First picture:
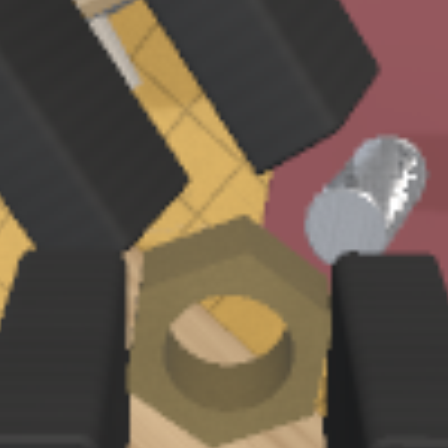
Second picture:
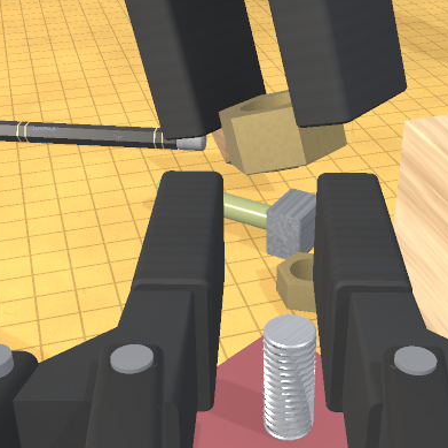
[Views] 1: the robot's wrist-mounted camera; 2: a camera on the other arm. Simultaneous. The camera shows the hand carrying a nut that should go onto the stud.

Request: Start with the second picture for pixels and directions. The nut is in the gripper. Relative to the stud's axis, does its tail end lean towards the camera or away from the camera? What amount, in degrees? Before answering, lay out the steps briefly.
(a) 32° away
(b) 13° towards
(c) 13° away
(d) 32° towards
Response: If it were straight, the nut would be seen about 64° from end-on
It's seen about 77° from end-on
Its tail end leans 77 - 64 = 13° away from the camera, so its leading end points towards the camera
Answer: c

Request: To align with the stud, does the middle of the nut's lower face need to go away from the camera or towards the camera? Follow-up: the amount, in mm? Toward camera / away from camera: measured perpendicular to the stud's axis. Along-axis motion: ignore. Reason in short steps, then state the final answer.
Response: The second picture: leading end at (288, 155), stud at (290, 329)
The first picture: leading end at (228, 310), stud at (345, 230)
Let g be the gap along the axis, d the offset away from the second picture's camera, and s the offset to the right in the second picture
s ≈ -1.0 mm
In the second picture it looks 31.3 mm out along the axis: 0.78 g + 0.62 d = 31.3
In the first picture it looks -4.6 mm across the axis (right is positive): 0.91 d - 0.42 s = -4.6
Solving: g = 44.5 mm, d = -5.5 mm
Answer: 5.5 mm away

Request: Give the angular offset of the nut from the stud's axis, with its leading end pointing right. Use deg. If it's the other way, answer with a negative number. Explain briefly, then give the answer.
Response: Leading end at (288, 155)
10 mm back along its center line: (275, 101)
If it were straight, that would be at (289, 103)
The difference has a component of 13.6 px left
At about 5.67 px/mm, that's 13.6 / 5.67 = 2.4 mm
Its tail end leans asin(2.4 / 10) = 14° that way, so its leading end points right
Answer: 14
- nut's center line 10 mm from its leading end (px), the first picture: (228, 353)
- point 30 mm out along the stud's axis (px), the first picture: (283, 309)
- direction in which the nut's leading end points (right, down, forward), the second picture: [0.23, 0.92, 0.33]
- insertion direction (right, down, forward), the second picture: [-0.01, 0.84, 0.54]
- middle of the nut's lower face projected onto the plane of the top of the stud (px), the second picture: (285, 346)
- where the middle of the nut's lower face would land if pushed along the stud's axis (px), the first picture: (332, 190)

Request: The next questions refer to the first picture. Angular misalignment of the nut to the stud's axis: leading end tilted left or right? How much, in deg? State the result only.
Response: 19° left
